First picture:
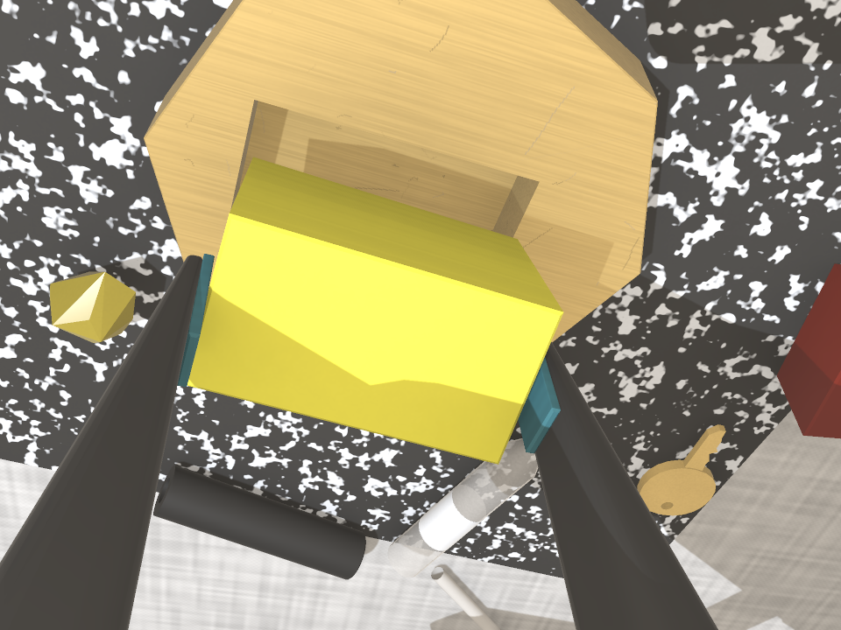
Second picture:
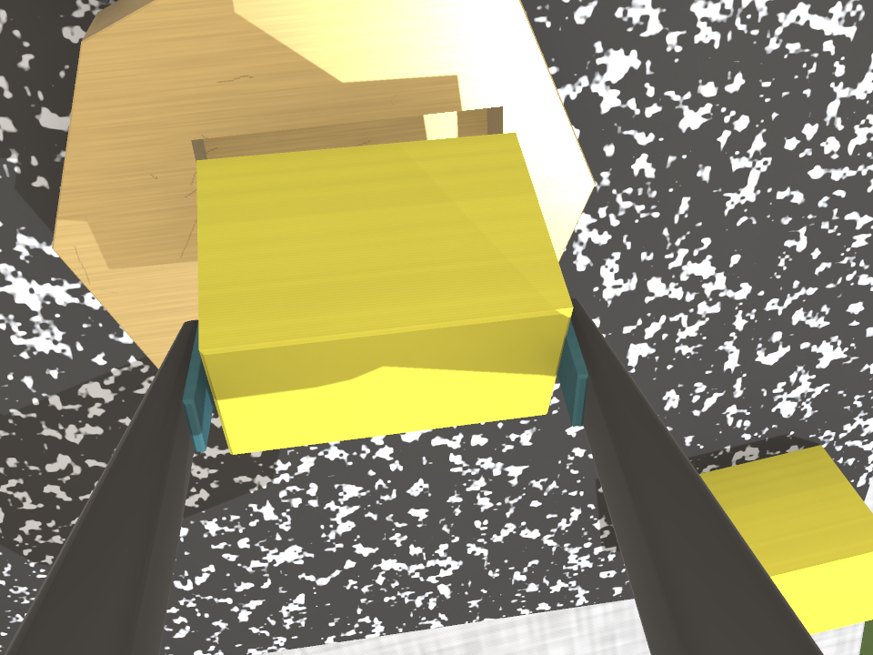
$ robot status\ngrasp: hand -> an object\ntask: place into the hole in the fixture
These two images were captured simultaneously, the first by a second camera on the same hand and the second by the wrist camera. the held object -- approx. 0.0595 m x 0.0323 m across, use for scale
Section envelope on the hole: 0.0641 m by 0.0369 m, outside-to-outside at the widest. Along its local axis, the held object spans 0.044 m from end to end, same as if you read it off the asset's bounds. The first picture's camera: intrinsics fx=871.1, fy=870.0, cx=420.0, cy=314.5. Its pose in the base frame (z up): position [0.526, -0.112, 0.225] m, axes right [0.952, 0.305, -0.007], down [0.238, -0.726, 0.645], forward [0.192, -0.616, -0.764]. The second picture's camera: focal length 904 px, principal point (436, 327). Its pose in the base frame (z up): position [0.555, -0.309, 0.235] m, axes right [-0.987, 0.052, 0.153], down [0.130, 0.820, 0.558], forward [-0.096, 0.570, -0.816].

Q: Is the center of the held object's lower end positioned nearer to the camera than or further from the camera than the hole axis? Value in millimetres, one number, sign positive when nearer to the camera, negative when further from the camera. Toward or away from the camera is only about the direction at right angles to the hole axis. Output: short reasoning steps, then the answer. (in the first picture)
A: The first picture: leading end at (366, 266), hole at (377, 210)
The second picture: leading end at (362, 205), hole at (358, 203)
Let g be the gap along the axis, d the offset away from the first picture's camera, and s the offset to the right in the first picture
s ≈ -1.5 mm
In the first picture it looks 12.5 mm out along the axis: 0.55 g + 0.83 d + 0.01 s = 12.5
In the second picture it looks 0.5 mm out along the axis: 0.45 g - 0.88 d + 0.12 s = 0.5
Solving: g = 13.5 mm, d = 6.1 mm
Answer: -6.1

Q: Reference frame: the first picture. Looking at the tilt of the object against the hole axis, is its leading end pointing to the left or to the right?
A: Left

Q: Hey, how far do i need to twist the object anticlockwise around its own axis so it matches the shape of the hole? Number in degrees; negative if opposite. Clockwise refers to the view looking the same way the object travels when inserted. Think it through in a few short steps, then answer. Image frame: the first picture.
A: Across its leading end, its midline runs from (236, 228) to (488, 302)
Matched to the hole, that would run from (235, 232) to (490, 298)
So it's rolled about 2° clockwise
Answer: 2

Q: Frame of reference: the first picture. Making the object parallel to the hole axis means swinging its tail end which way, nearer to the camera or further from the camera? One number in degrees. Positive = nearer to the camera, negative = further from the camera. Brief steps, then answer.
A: If it were straight, the object would be seen about 37° from end-on
It's seen about 19° from end-on
Its tail end leans 37 - 19 = 18° nearer to the camera, so its leading end points further from the camera
Answer: -18
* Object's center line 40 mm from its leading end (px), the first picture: (373, 340)
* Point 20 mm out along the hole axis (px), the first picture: (373, 263)
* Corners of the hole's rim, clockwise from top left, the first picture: (254, 99), (539, 181), (481, 303), (224, 238)
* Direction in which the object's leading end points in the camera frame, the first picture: [-0.09, -0.38, 0.92]
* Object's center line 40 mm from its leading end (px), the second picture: (389, 368)
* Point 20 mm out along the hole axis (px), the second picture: (367, 248)
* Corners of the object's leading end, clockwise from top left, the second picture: (200, 160), (511, 133), (497, 243), (226, 271)
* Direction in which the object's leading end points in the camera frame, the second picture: [-0.17, -0.79, 0.59]
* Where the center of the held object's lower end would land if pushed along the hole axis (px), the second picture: (356, 177)
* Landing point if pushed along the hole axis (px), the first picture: (369, 231)

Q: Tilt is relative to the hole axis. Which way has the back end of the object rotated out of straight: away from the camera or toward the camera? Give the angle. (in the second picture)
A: Away from the camera, 18°
